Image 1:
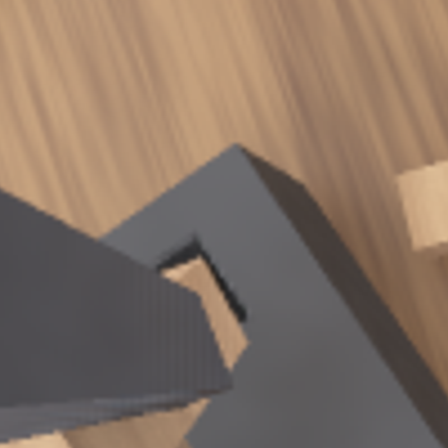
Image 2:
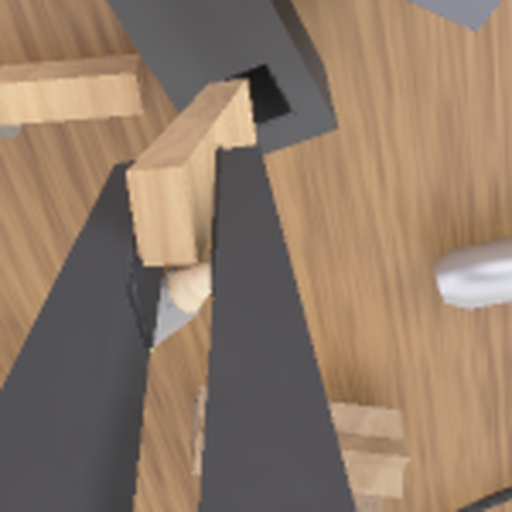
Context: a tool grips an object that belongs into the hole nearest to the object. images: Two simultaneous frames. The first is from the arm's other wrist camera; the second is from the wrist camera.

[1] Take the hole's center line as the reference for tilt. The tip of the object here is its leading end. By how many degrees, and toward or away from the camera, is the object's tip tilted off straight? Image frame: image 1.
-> 21 degrees, away from the camera.
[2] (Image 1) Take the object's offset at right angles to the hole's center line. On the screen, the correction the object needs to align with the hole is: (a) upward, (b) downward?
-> (a) upward
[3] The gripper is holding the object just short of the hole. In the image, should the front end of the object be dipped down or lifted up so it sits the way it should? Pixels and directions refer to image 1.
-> down
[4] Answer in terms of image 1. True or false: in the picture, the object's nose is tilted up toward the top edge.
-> True
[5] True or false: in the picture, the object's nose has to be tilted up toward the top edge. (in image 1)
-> False
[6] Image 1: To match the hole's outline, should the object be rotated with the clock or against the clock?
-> against
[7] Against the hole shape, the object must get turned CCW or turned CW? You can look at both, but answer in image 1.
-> CCW
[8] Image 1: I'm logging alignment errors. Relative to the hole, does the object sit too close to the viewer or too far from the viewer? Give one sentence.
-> It sits too close to the viewer.
